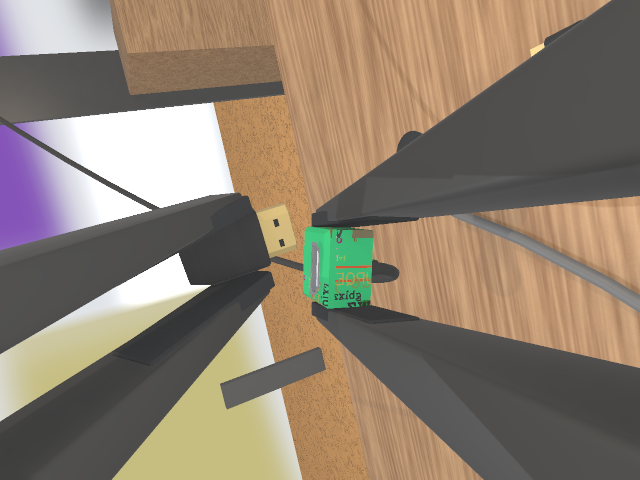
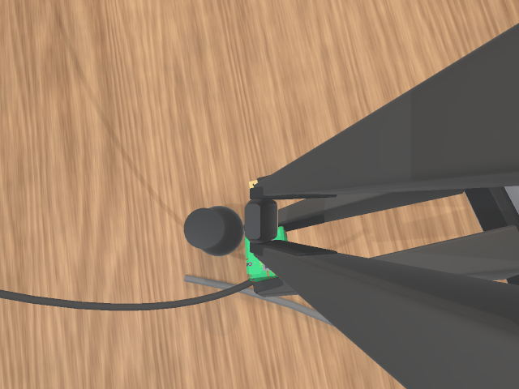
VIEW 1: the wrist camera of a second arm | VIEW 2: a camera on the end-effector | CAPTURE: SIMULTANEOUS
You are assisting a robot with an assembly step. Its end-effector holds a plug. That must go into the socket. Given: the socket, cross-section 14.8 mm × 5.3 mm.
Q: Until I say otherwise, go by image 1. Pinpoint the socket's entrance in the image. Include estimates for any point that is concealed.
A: (315, 268)
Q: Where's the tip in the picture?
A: (291, 226)
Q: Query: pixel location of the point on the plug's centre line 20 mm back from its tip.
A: (224, 248)
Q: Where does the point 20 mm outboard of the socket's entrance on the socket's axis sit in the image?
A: (252, 270)
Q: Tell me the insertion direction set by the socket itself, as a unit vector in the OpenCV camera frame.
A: [0.93, 0.01, 0.38]
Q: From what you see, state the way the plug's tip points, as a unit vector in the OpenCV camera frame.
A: [0.93, -0.31, 0.22]
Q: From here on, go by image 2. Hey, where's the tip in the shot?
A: (273, 218)
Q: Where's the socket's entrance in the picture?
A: (269, 252)
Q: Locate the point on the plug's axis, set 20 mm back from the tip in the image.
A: (261, 220)
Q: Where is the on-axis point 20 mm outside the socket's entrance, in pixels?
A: (260, 242)
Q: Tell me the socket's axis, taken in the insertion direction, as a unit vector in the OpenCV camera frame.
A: [0.22, 0.37, 0.90]
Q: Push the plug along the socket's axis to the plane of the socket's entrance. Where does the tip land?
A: (277, 225)
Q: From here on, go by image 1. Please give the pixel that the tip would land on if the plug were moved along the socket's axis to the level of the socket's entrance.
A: (323, 227)
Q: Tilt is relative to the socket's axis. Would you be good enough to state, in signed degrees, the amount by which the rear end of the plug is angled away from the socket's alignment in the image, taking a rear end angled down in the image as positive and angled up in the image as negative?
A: +18°
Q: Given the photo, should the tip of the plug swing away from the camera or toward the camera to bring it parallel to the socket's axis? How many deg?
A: 9° away
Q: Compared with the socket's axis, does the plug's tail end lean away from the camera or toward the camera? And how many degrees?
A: 9° away
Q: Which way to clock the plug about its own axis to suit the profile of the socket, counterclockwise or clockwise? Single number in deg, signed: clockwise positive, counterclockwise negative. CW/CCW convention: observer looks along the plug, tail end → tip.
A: -10
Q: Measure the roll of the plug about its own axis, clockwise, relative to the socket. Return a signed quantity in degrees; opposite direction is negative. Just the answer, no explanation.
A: +10
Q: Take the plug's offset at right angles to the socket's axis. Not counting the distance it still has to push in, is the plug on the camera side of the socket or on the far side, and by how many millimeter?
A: On the camera side, 7 mm.
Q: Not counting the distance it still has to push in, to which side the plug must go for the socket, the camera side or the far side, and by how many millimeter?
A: To the far side, 7 mm.
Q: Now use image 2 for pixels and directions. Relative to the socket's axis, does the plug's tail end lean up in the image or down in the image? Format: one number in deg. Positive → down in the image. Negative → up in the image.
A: +19
